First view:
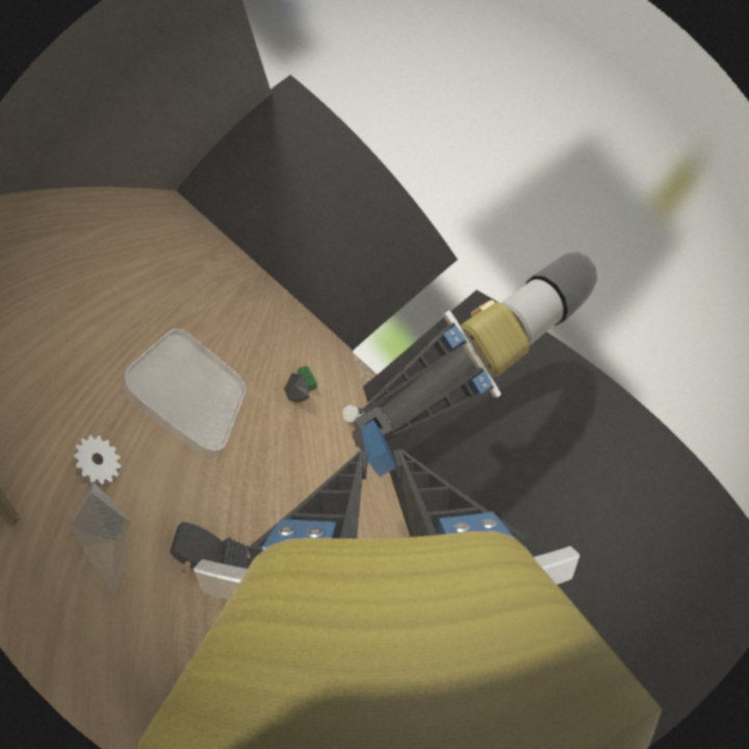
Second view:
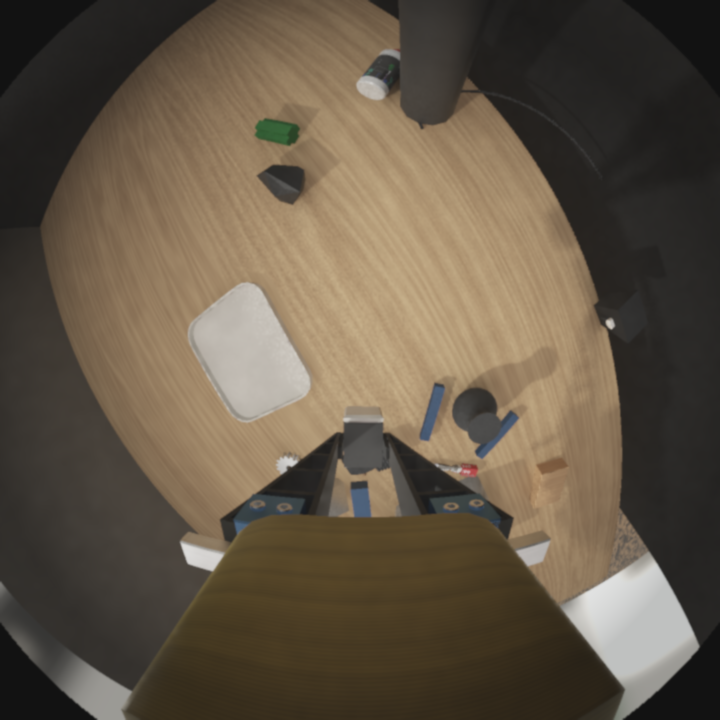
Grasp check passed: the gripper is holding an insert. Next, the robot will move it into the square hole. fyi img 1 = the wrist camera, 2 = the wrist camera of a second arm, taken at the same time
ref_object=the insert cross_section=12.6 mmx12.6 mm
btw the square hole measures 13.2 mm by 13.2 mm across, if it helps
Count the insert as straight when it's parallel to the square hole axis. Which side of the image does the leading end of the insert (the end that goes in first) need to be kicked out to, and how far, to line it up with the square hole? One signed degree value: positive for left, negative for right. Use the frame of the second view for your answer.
-6°
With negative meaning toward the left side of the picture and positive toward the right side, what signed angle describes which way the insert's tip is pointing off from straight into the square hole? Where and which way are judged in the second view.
-6°
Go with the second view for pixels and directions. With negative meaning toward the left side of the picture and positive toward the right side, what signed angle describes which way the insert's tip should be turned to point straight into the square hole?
+6°
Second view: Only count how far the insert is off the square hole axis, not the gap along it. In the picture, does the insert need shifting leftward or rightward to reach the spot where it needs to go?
It needs shifting rightward.
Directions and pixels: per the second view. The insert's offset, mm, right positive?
-2.3 mm
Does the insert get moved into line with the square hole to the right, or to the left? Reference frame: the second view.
right
